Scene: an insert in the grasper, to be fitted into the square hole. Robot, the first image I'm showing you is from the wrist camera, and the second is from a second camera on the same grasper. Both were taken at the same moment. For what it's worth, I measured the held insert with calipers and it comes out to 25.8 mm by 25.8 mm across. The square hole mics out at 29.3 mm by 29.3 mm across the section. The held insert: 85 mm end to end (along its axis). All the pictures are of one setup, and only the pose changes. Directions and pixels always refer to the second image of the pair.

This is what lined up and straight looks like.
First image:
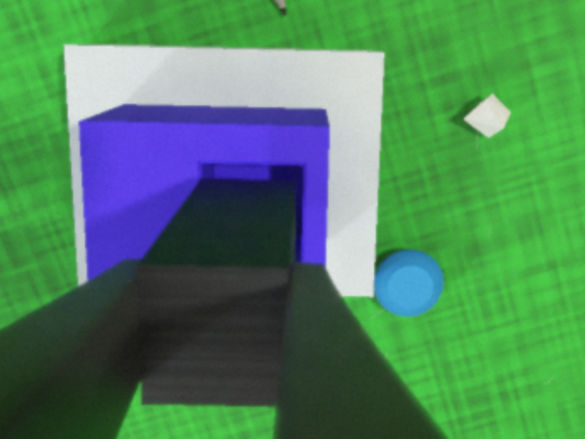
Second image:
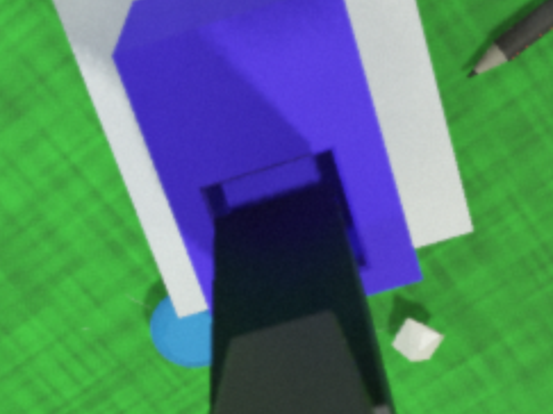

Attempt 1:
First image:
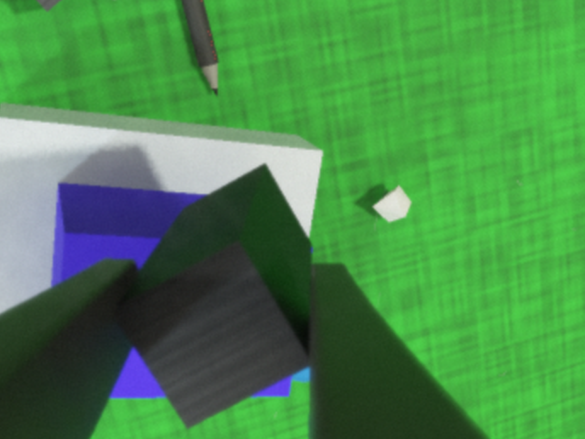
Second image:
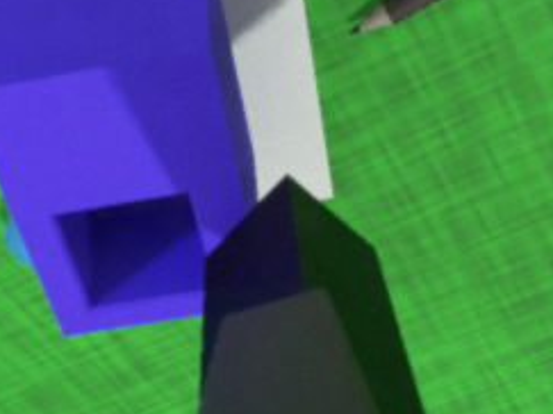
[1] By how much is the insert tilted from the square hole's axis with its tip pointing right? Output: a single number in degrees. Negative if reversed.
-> 2
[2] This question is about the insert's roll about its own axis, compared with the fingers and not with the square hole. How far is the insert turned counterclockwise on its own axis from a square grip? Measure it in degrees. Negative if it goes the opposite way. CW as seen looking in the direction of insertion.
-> 30
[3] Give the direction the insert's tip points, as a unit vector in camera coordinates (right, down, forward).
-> [-0.01, -0.43, 0.90]

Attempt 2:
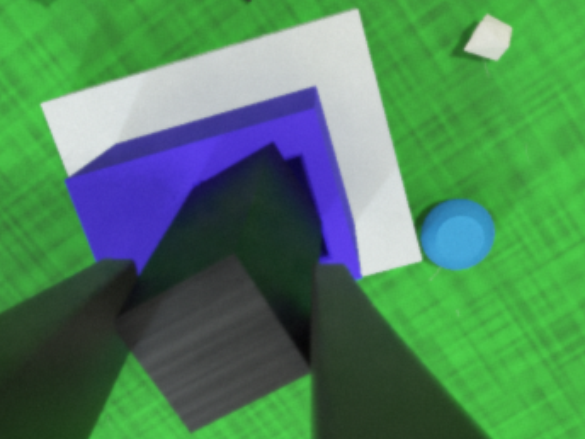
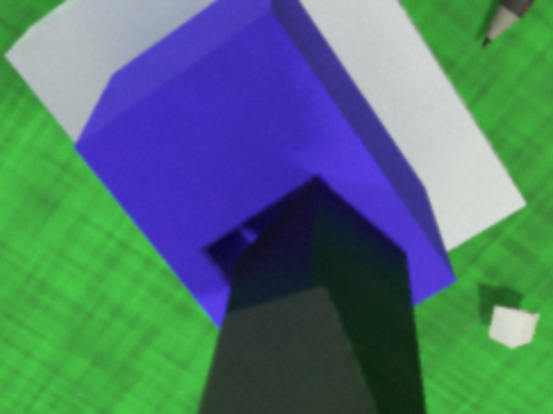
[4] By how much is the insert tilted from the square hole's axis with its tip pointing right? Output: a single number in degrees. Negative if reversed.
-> 3
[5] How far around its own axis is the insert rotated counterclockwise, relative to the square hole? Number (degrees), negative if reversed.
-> 14
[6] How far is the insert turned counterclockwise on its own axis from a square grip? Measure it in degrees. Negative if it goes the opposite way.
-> 32
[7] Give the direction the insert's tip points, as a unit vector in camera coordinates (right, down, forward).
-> [0.08, -0.43, 0.90]
